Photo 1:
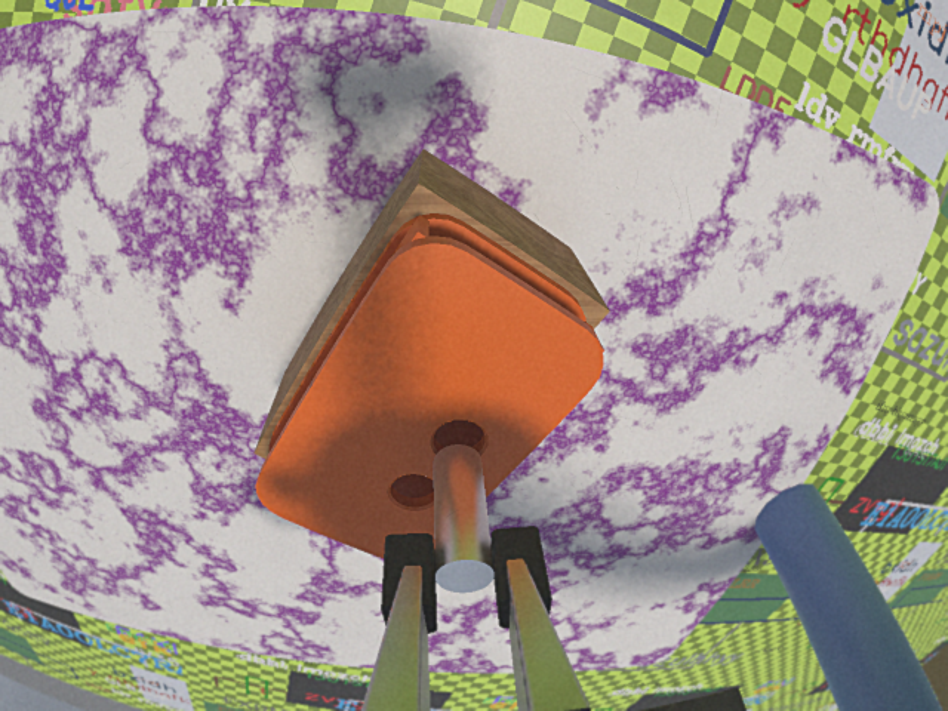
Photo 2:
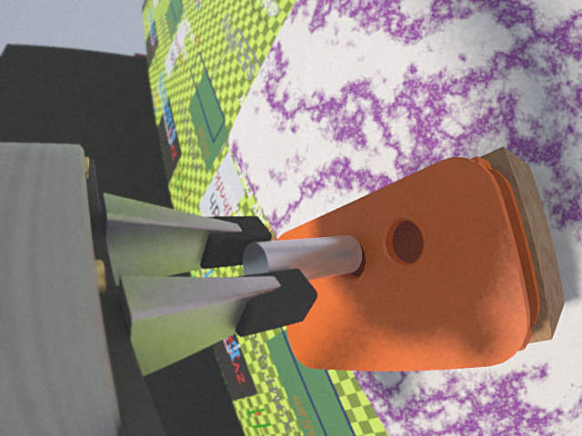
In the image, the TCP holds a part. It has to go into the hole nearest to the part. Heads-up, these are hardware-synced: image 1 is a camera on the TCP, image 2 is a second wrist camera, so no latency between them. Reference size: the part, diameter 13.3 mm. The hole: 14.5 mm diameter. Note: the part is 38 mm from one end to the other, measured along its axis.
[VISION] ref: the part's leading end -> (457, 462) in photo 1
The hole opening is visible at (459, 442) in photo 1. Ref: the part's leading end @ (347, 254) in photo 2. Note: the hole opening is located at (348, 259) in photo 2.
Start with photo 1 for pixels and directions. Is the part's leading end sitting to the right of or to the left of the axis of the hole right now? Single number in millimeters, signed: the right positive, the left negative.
-1

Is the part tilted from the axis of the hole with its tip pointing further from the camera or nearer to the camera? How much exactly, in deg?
0°

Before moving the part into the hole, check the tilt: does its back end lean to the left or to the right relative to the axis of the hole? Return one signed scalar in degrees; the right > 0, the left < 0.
0

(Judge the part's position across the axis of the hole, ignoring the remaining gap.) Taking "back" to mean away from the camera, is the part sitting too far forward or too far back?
too far back

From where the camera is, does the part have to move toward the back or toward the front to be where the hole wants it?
front

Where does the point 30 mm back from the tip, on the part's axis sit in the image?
(462, 548)

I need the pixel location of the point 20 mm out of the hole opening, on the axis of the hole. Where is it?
(462, 494)

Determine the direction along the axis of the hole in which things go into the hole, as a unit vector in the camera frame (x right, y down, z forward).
[-0.06, -0.53, 0.85]

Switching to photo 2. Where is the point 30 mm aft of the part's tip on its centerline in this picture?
(279, 263)

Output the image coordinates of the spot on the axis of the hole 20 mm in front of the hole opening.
(308, 265)

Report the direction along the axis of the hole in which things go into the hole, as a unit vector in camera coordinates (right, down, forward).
[0.77, -0.02, 0.63]

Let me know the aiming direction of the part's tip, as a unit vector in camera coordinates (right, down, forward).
[0.77, -0.02, 0.63]

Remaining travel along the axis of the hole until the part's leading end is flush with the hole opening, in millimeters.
4 mm

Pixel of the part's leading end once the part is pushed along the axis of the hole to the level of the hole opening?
(354, 253)

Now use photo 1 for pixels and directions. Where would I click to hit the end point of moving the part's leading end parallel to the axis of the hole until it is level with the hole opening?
(456, 452)

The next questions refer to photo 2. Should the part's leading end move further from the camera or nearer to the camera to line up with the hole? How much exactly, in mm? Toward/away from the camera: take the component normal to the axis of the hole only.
Further, 3 mm
